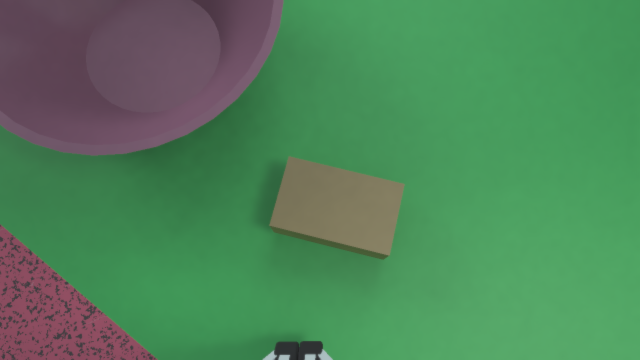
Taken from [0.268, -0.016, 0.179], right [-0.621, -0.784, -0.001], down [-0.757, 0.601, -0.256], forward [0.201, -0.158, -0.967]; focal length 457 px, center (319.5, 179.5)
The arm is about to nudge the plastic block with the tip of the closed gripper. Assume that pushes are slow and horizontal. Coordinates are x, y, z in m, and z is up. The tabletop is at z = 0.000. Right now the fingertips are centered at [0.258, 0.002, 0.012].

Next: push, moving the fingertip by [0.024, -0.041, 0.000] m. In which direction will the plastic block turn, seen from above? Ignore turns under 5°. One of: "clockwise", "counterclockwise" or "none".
counterclockwise

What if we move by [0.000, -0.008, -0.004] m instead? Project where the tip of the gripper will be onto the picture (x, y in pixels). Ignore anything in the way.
[318, 340]

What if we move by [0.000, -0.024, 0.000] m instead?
[353, 312]

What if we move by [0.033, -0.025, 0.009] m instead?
[295, 234]
